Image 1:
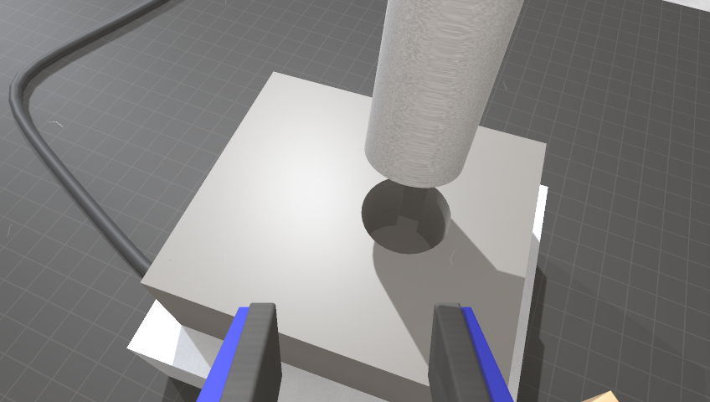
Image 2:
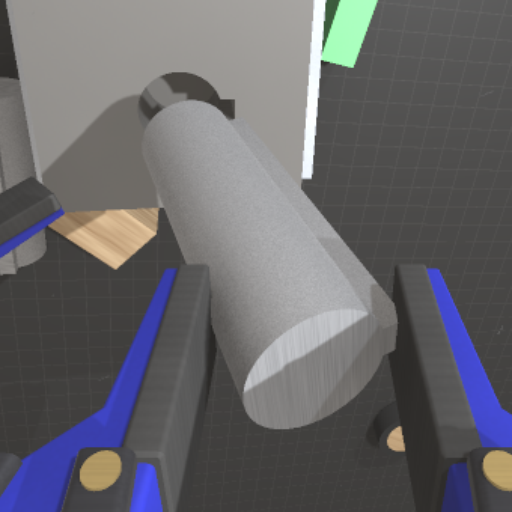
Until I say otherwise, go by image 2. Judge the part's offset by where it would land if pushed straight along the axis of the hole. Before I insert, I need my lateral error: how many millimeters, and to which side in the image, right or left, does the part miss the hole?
2.3 mm, right
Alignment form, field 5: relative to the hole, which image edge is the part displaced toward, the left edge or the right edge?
Right edge
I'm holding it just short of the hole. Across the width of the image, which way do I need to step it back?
To the left.
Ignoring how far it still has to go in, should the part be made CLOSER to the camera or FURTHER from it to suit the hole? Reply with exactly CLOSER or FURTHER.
FURTHER
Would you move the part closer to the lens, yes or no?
No
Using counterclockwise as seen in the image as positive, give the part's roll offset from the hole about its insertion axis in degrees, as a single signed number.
8
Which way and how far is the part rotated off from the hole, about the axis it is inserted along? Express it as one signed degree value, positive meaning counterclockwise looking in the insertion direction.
+8°
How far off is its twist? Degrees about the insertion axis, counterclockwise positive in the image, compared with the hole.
+8
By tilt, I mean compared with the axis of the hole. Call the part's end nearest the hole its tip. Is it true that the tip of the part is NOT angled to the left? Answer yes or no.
no
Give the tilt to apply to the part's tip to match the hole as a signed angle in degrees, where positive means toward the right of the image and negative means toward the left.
+14°
